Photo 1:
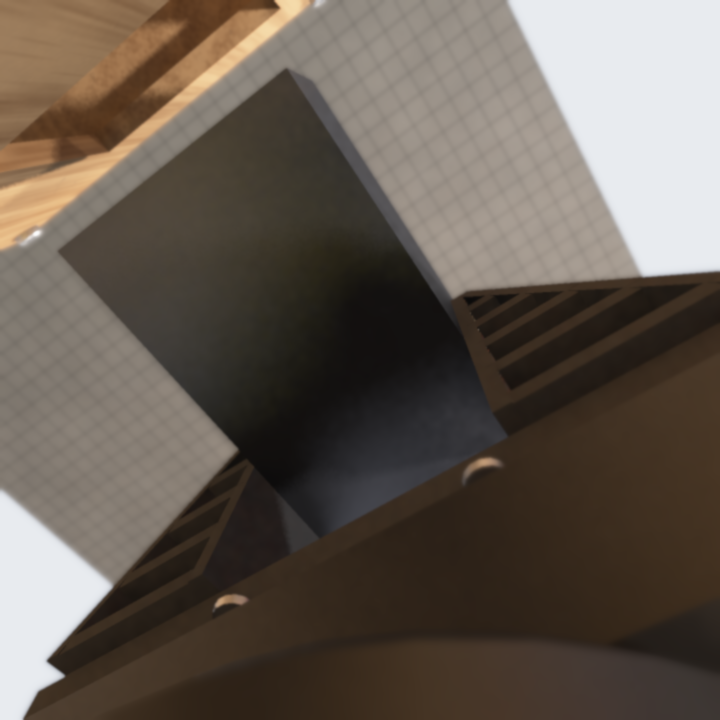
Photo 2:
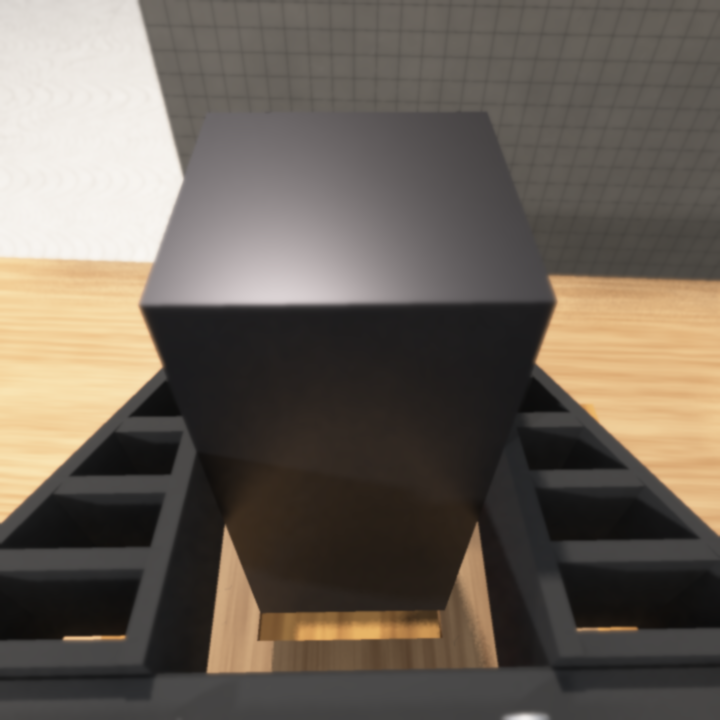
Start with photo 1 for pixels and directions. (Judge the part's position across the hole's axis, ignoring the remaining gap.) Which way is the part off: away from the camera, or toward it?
away

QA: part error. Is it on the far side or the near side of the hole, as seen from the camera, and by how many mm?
Far side, 1 mm
